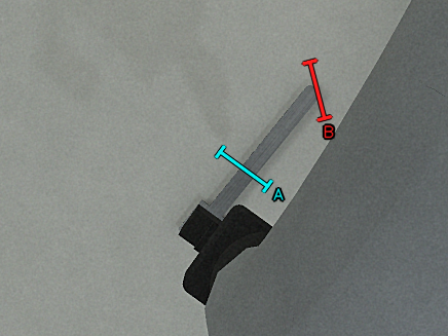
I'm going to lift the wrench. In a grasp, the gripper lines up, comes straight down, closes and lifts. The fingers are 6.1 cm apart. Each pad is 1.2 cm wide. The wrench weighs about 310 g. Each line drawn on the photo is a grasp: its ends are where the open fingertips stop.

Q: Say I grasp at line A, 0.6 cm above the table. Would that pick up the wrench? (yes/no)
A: yes
